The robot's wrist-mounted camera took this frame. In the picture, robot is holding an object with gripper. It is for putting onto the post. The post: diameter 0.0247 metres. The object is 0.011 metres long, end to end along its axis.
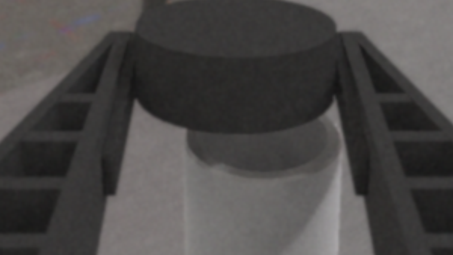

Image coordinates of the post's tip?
[262, 133]
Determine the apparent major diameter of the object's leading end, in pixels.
198 px
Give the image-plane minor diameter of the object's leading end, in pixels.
75 px
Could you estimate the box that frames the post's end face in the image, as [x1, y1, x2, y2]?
[186, 95, 338, 178]
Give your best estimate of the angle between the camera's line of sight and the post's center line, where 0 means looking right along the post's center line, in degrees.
58°
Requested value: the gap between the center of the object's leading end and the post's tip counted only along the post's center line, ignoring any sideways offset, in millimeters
6.8 mm
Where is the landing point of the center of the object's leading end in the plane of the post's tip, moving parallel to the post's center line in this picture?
[235, 132]
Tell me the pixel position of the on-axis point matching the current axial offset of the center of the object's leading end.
[262, 95]
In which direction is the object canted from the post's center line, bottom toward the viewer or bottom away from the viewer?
toward
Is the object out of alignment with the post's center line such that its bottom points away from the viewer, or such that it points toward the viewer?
toward
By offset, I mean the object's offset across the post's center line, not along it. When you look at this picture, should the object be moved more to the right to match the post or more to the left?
right
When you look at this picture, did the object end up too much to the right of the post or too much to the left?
left
